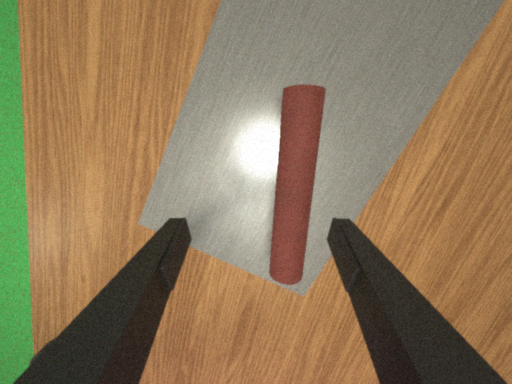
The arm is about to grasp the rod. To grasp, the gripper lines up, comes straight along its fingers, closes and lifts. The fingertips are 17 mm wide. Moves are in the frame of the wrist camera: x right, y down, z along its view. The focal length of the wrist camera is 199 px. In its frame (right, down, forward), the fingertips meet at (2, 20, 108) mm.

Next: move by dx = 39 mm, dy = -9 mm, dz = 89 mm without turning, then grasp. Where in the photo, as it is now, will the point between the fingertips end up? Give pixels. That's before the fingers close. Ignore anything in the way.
(296, 202)

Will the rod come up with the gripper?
No.
